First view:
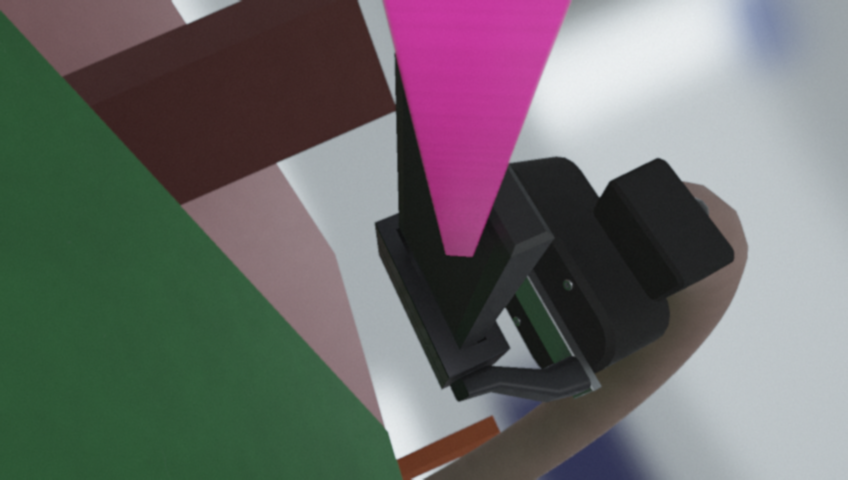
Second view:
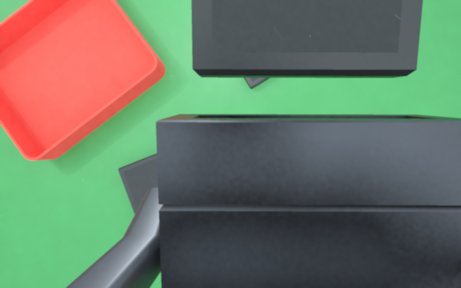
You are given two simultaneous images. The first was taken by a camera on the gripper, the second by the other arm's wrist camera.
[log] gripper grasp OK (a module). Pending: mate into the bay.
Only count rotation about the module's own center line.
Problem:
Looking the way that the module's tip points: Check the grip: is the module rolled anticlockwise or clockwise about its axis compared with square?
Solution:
Anticlockwise
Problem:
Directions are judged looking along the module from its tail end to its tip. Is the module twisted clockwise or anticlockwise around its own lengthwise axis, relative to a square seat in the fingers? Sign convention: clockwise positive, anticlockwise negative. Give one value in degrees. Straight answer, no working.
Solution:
-30
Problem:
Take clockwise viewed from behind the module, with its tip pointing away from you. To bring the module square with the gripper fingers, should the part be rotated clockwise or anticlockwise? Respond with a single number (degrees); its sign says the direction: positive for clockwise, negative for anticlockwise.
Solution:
30
